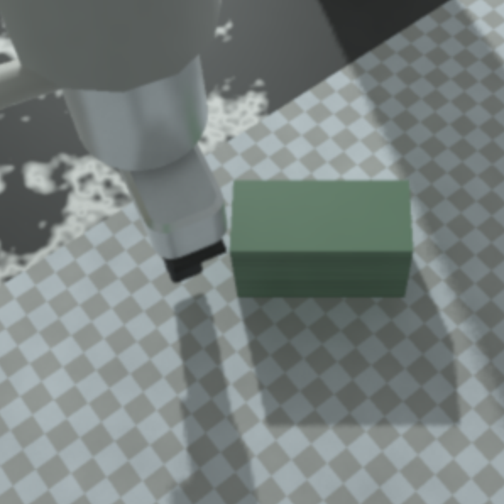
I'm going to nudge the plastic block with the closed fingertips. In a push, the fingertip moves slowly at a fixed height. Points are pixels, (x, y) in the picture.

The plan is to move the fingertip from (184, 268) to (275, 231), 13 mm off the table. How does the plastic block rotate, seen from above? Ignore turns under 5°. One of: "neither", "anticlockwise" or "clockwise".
clockwise
